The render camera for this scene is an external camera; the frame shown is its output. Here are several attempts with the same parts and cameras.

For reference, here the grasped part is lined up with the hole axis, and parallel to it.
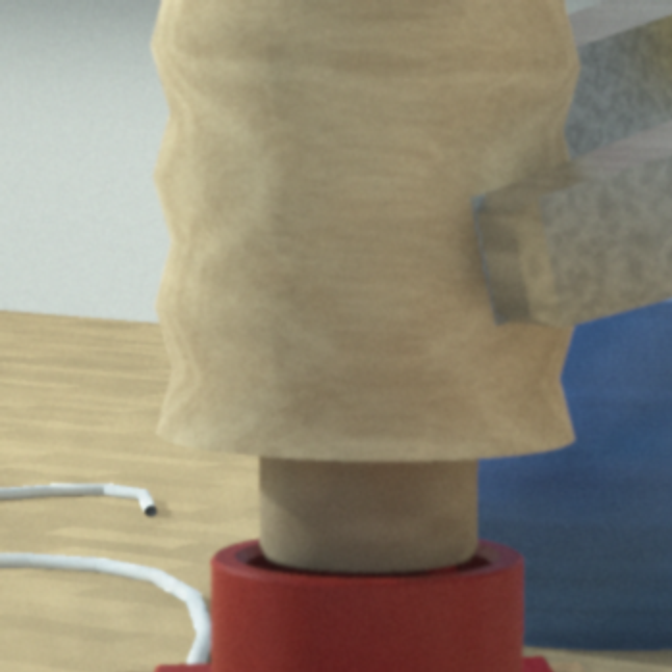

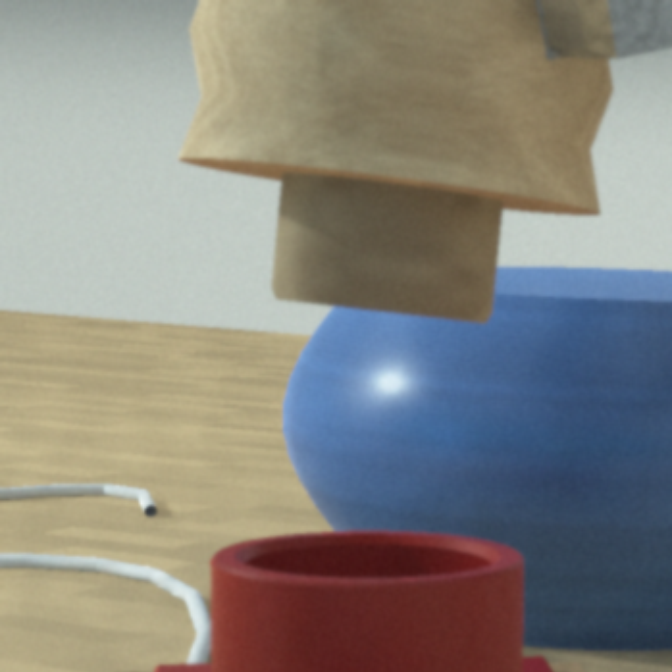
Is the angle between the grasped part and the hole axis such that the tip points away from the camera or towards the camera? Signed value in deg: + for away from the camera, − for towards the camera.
-4
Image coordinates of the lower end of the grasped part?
(381, 311)

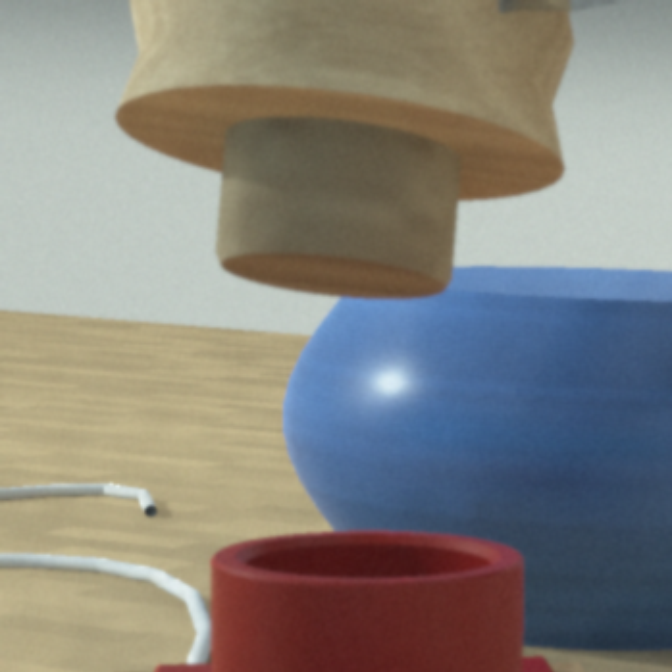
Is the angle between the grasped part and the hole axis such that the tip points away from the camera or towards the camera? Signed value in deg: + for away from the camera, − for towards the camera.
-14
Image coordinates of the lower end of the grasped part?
(334, 277)

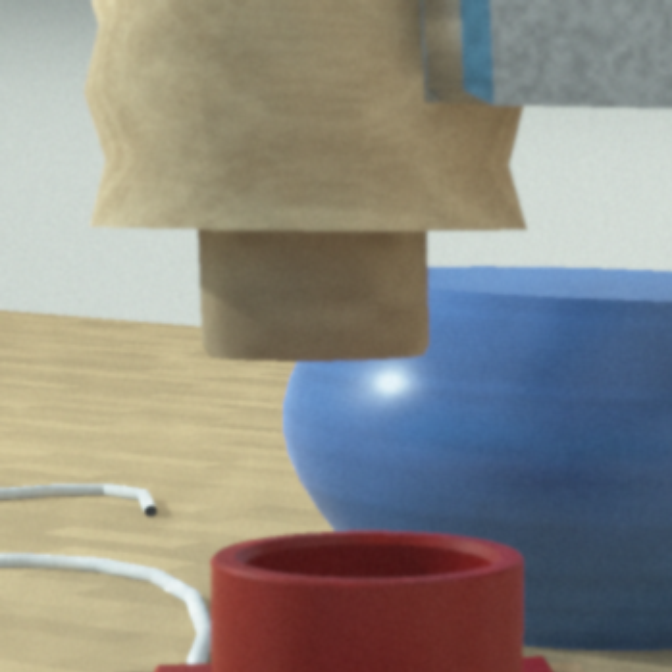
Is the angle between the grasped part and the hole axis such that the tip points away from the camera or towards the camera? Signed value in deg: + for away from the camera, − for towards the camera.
-2
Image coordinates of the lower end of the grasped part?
(317, 354)

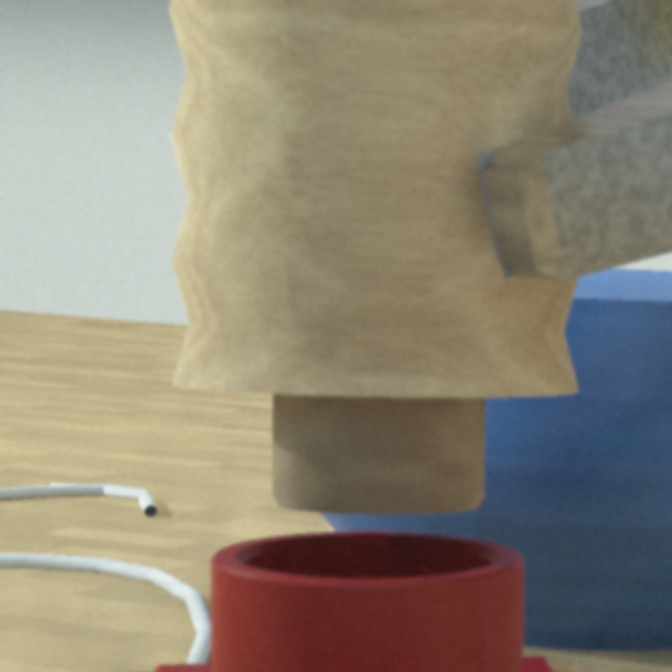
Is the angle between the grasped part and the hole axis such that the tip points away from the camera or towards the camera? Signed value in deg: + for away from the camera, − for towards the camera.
-4
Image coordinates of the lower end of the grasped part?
(379, 505)

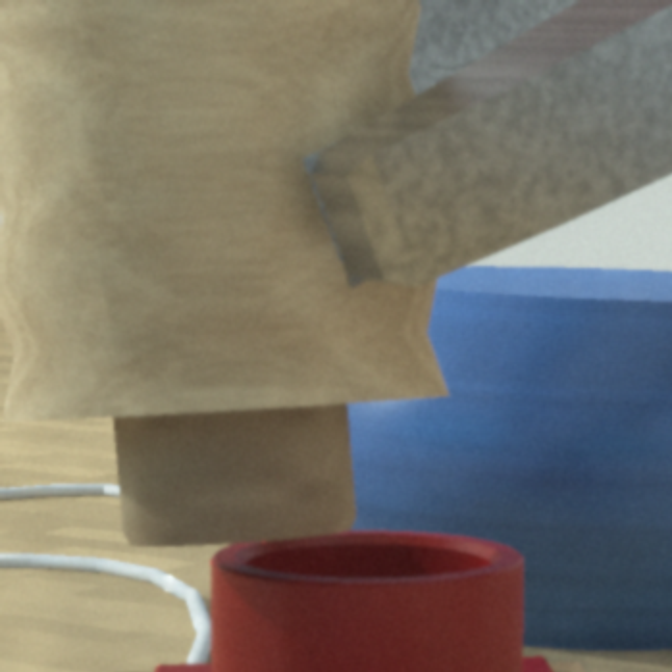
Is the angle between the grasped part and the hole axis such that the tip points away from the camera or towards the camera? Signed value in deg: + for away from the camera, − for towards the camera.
-6
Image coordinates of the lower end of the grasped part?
(242, 536)

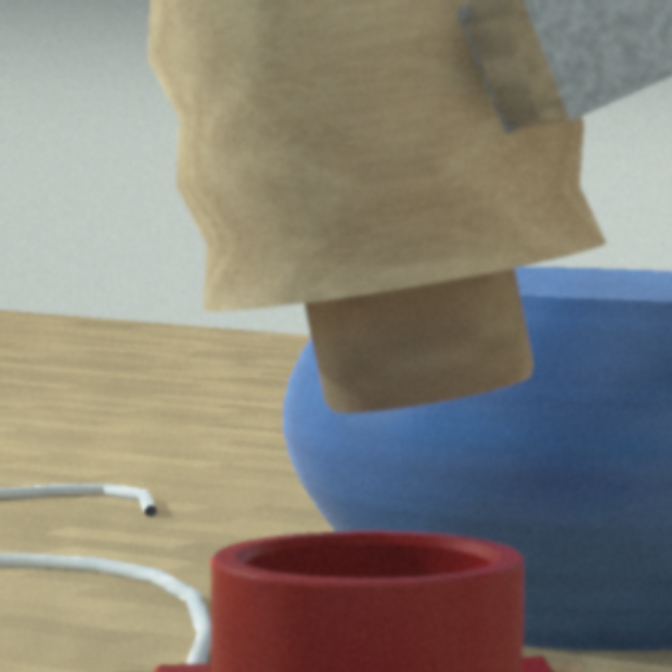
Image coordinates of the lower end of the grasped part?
(432, 392)

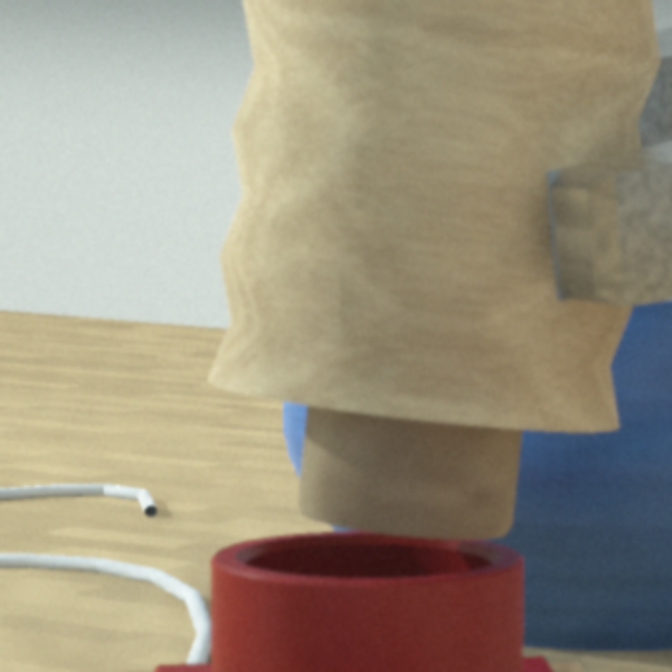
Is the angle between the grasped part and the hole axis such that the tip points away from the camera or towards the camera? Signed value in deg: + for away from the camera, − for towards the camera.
-2
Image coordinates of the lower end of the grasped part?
(404, 523)
